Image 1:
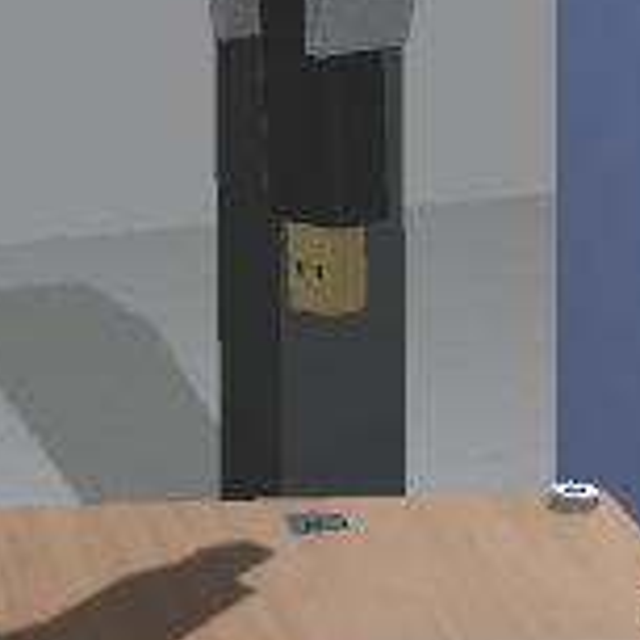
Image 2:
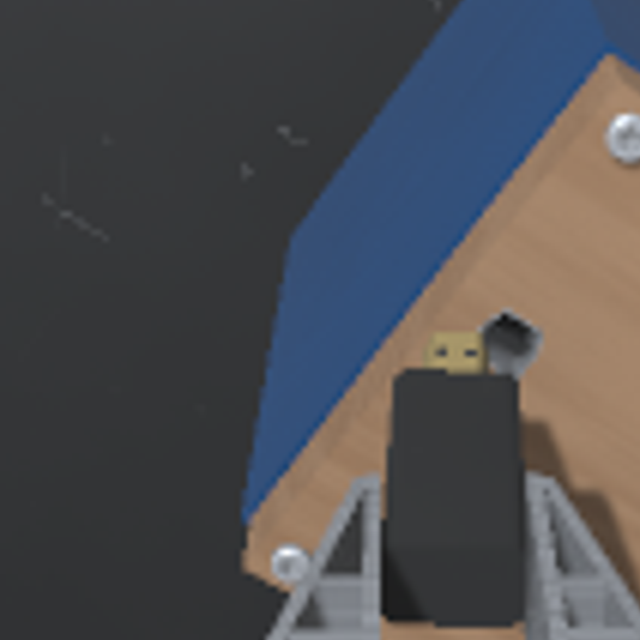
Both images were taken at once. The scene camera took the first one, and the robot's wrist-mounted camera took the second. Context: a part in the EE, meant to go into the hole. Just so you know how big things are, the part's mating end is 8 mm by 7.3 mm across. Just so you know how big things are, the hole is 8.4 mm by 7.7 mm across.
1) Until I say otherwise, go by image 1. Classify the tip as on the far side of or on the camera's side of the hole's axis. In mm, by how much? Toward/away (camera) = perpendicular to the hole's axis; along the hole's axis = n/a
13.4 mm to the far side

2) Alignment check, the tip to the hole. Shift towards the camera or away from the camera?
Towards

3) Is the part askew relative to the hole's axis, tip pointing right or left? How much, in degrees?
2 degrees right

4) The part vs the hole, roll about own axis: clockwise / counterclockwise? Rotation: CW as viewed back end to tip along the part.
Counterclockwise

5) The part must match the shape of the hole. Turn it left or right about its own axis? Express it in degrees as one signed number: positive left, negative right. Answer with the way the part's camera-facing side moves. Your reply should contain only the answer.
34

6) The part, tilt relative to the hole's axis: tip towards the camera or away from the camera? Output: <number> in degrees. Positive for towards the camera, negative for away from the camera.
1
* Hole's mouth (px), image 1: x=316, y=522
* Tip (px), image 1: x=331, y=307
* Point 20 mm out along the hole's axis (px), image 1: x=315, y=371
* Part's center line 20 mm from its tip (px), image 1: x=326, y=158
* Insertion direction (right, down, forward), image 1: [0.03, 0.99, 0.13]
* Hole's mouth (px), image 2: x=507, y=343
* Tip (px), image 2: x=455, y=356
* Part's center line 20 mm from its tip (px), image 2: x=455, y=440
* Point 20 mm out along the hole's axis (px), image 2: x=515, y=412
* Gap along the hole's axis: 25.2 mm
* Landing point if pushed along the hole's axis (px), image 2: x=451, y=272
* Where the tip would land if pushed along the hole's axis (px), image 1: x=333, y=492

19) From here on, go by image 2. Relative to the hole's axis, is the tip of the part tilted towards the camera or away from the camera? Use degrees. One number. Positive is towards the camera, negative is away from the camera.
1

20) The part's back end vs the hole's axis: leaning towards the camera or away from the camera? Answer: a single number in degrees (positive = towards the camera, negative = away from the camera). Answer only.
-1
